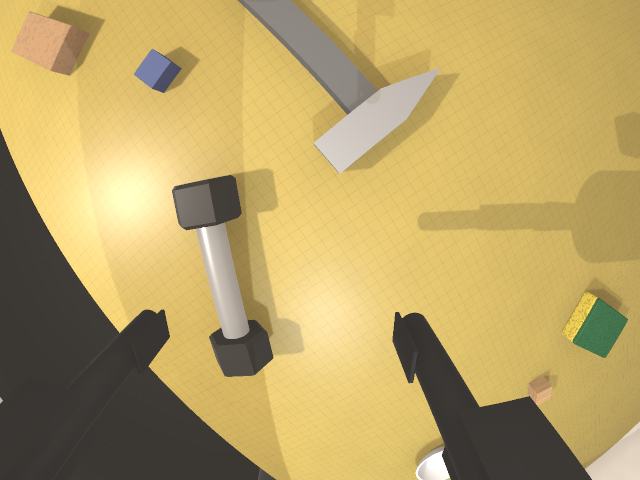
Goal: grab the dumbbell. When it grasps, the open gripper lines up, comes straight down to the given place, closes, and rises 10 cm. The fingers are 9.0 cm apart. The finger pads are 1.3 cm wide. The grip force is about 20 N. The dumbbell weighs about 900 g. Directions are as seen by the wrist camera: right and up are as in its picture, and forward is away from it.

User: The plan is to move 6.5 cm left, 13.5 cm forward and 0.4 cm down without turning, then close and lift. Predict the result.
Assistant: It slips out of the fingers as they lift.

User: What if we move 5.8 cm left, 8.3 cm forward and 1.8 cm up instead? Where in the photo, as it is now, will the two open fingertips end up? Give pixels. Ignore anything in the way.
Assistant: [146, 262] and [271, 263]

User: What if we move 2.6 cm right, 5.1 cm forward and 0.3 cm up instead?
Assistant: [253, 296] and [419, 294]

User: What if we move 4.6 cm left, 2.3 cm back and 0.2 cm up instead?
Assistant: [51, 320] and [262, 341]
